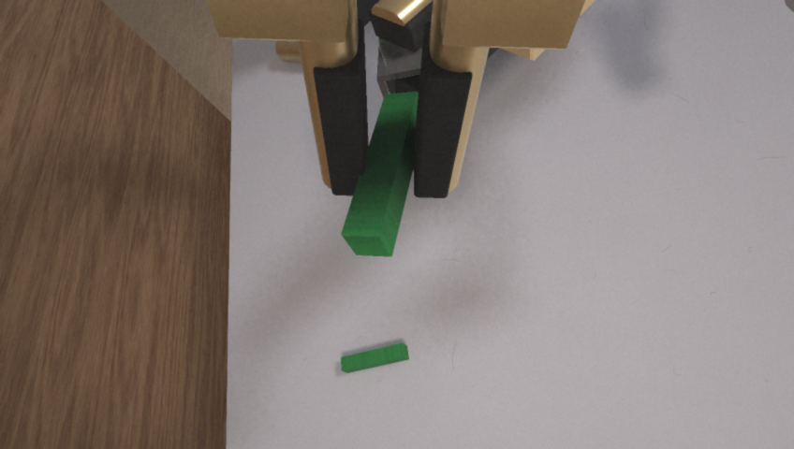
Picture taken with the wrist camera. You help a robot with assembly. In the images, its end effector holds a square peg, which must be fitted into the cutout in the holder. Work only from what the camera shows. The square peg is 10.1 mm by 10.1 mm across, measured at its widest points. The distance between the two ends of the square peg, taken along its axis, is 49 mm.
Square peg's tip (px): (405, 105)
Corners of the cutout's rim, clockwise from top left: (385, 81), (420, 74), (427, 101), (394, 107)
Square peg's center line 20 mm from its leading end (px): (391, 156)
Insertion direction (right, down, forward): [0.01, -0.85, 0.53]
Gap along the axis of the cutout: 7.8 mm
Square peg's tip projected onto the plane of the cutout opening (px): (405, 87)

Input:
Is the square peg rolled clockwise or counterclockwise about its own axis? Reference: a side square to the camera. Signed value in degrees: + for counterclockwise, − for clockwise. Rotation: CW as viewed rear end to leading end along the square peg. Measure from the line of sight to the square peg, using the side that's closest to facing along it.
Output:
27

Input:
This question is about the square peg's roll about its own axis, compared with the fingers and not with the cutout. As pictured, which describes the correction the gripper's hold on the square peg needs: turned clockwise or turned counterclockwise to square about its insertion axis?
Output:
It needs to be turned clockwise.

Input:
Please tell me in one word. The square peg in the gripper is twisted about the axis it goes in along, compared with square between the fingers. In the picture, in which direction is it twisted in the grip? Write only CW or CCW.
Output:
CCW

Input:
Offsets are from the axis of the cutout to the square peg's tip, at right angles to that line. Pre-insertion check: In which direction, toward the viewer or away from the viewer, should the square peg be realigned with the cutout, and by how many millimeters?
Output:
Away from the viewer, 1.8 mm

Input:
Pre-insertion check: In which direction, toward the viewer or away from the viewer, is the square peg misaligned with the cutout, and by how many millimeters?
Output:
Toward the viewer, 1.8 mm

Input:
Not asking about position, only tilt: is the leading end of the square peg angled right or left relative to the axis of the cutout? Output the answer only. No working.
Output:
Right

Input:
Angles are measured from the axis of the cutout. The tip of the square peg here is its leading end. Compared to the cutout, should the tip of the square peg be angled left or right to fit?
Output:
Left.

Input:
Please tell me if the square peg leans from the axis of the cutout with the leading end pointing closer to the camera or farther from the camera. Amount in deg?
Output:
1 degree closer
